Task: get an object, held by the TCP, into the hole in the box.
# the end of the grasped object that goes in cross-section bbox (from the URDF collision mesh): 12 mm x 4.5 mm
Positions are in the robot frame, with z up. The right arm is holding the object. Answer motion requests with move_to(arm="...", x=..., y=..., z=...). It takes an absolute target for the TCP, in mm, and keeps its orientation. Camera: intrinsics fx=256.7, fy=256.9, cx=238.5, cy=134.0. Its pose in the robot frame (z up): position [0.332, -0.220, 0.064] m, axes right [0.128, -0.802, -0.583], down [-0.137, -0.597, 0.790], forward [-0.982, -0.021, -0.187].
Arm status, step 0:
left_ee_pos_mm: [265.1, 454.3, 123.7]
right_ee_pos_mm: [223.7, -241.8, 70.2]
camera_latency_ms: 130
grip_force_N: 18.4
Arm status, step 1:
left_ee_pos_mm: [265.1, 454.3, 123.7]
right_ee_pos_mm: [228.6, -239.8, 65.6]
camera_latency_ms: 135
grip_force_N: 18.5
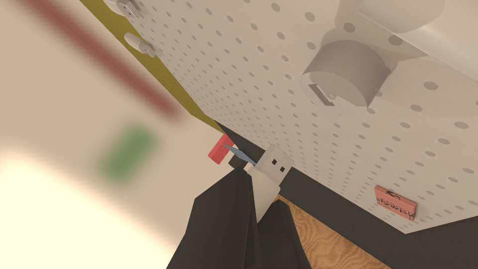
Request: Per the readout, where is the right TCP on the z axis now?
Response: 65.6
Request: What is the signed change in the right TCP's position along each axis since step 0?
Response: [4.9, 2.0, -4.6]
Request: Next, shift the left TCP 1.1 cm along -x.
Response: move_to(arm="left", x=254.1, y=454.3, z=123.7)
